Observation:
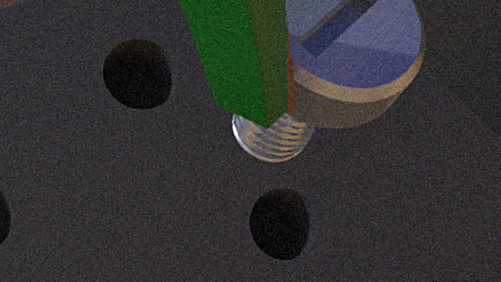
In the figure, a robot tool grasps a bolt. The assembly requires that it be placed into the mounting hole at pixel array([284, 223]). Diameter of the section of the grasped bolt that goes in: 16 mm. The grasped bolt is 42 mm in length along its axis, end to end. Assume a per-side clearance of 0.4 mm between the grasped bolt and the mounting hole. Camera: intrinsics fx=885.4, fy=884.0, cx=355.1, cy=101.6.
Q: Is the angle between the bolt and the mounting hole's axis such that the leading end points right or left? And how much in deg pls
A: Right, 1°

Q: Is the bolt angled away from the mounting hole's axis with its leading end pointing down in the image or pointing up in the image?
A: Down

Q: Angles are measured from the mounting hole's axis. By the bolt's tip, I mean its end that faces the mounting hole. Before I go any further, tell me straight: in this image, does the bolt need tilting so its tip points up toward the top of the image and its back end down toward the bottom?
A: Yes

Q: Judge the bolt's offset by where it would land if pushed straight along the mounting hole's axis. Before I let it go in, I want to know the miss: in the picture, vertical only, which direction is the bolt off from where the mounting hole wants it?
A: Up

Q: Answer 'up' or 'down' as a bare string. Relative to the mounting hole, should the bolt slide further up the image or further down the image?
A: down

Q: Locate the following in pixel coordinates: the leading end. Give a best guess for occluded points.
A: (269, 128)

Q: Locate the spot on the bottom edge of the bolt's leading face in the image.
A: (270, 161)

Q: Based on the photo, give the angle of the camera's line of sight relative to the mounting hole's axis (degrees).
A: 21°

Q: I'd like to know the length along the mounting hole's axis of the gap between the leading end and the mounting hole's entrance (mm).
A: 30.4 mm

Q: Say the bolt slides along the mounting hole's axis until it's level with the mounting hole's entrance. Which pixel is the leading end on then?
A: (227, 161)

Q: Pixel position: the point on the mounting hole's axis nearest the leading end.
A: (334, 199)
